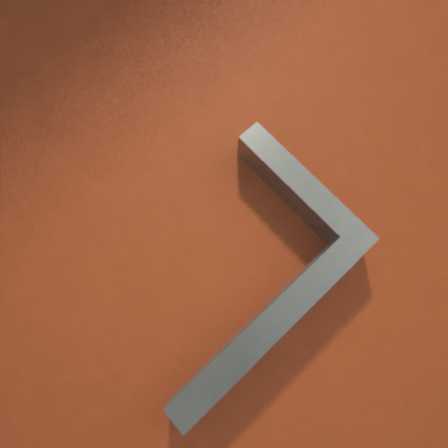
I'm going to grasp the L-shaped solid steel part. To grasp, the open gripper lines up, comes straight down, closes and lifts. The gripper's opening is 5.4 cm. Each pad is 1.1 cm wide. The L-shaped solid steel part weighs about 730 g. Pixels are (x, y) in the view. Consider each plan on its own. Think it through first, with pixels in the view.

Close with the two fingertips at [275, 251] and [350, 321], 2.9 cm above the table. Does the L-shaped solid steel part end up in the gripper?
Way in: clear.
Between the pads: nothing. They close 0.5 cm short of it.
Answer: No

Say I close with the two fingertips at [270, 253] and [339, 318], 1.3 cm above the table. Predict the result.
Way in: clear.
The fingers overlap it by 1.1 cm from their tips.
Width at the pads: 1.6 cm
Once gripped, the pads press on it head-on.
Weight: about 730 g
Center of mass: [281, 266], 1.9 cm horizontally from the middle of where it's gripped
The pads can hold that.
Answer: It's held firmly, and lifts cleanly.

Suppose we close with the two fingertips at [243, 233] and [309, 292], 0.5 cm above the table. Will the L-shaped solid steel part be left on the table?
Way in: a finger hits the L-shaped solid steel part at [325, 285].
Answer: Yes.

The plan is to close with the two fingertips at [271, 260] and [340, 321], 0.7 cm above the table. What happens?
Way in: clear.
The fingers overlap it by 1.8 cm from their tips.
Width at the pads: 1.6 cm
Once gripped, the pads press on it about 5° from head-on.
Weight: about 730 g
Center of mass: [281, 266], 1.9 cm horizontally from the middle of where it's gripped
The pads can hold that.
Answer: It's held firmly, and lifts cleanly.

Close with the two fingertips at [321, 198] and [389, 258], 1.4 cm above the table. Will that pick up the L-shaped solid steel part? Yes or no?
Way in: a finger hits the L-shaped solid steel part at [328, 190].
Answer: No

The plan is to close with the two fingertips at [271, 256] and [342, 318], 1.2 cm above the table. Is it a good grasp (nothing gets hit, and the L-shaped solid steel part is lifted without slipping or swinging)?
Way in: clear.
The fingers overlap it by 1.3 cm from their tips.
Width at the pads: 1.6 cm
Once gripped, the pads press on it about 5° from head-on.
Weight: about 730 g
Center of mass: [281, 266], 1.9 cm horizontally from the middle of where it's gripped
The pads can hold that.
Answer: Yes

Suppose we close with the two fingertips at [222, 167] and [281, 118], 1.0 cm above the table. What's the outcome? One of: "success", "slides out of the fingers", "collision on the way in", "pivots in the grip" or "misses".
Way in: clear.
The fingers overlap it by 1.4 cm from their tips.
Width at the pads: 1.6 cm
Once gripped, the pads press on it head-on.
Weight: about 730 g
Center of mass: [281, 266], 8.4 cm horizontally from the middle of where it's gripped
That's more twist than the pads can resist.
Answer: pivots in the grip
